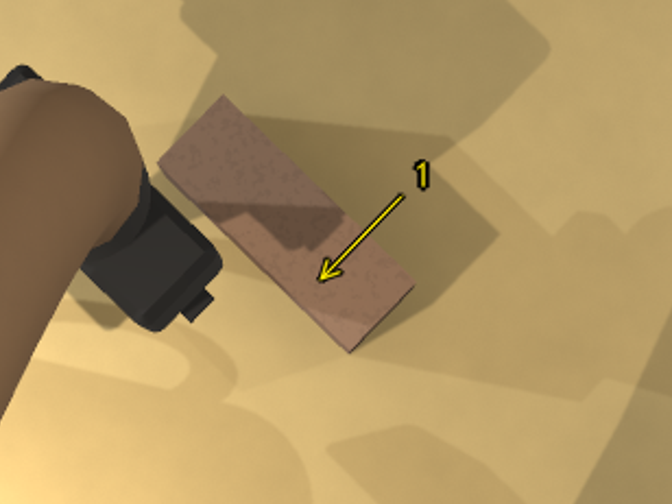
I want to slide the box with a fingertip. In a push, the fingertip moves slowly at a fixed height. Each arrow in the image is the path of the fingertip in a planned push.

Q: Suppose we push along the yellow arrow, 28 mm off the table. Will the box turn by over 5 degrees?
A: Yes
